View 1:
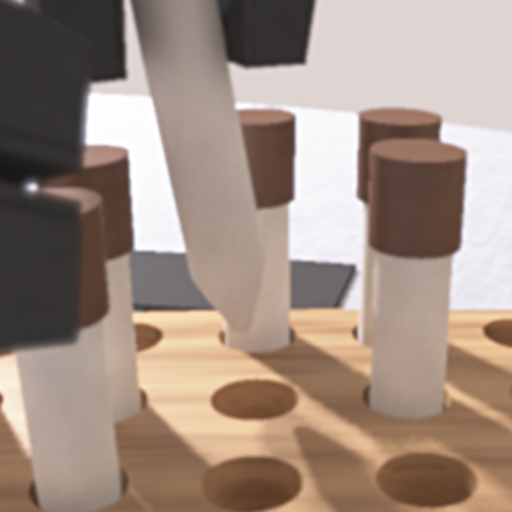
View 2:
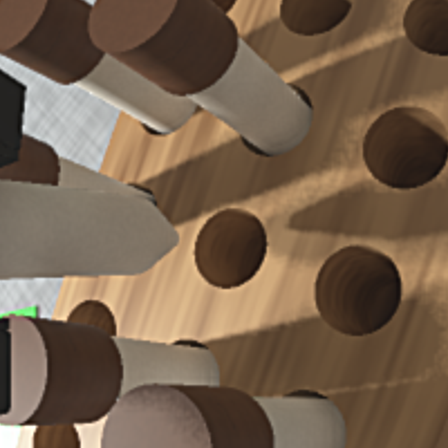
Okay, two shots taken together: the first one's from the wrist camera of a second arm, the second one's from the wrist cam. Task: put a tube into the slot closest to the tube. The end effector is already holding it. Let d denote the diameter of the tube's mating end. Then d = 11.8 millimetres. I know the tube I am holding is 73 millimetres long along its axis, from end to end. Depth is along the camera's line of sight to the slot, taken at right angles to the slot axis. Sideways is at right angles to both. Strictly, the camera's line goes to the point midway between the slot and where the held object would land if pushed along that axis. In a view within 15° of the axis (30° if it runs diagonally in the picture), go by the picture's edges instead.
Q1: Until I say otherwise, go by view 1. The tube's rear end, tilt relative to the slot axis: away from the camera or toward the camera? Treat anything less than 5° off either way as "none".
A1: none

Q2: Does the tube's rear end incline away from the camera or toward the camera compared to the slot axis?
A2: toward

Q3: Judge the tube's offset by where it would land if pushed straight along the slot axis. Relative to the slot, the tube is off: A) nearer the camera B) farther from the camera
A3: B

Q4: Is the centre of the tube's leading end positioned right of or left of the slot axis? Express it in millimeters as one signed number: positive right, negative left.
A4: -1.7
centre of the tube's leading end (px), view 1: [242, 328]
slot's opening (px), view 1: [254, 398]
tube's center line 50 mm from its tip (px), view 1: [176, 19]
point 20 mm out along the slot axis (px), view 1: [251, 281]
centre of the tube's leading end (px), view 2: [172, 238]
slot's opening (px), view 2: [229, 247]
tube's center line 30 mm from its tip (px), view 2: [39, 231]
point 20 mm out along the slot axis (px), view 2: [162, 219]
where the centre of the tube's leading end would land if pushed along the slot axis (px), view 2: [204, 251]
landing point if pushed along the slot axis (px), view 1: [244, 385]

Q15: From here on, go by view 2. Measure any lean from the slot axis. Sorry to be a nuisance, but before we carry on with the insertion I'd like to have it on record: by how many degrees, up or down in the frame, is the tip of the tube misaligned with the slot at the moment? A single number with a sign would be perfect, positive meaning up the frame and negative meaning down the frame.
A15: +9°

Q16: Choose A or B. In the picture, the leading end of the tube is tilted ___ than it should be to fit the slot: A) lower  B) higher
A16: B

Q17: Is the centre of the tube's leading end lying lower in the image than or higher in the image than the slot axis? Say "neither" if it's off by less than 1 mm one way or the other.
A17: lower
